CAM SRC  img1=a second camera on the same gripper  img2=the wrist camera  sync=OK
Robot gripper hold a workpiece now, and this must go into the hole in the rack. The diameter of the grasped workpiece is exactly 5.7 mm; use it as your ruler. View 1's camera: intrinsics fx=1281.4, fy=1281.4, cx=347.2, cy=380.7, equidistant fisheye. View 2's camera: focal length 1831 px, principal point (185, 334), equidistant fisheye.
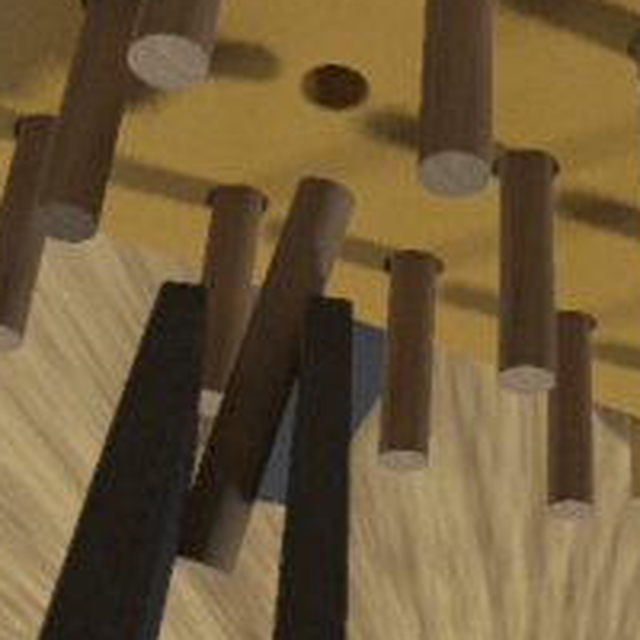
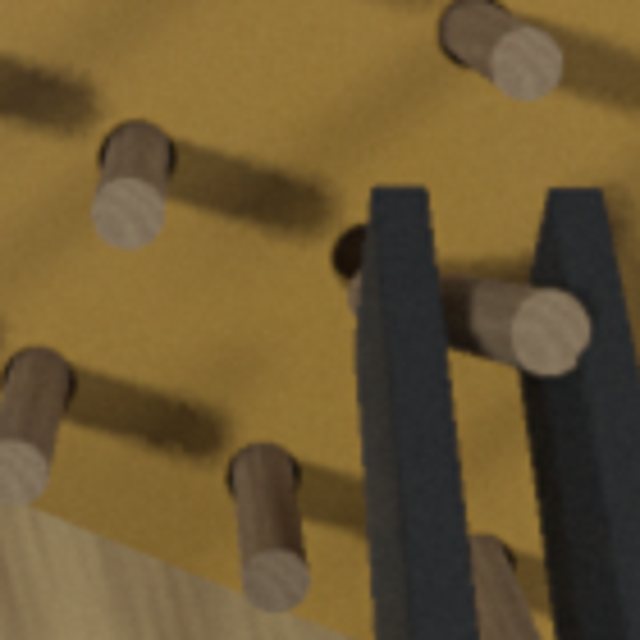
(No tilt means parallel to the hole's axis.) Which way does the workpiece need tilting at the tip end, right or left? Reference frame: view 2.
Right

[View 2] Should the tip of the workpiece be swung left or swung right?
It should be swung right.

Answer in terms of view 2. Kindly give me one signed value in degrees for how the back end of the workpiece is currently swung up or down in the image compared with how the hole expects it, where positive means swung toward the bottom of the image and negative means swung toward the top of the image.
-10°

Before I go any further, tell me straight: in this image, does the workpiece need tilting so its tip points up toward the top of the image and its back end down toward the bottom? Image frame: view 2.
Yes
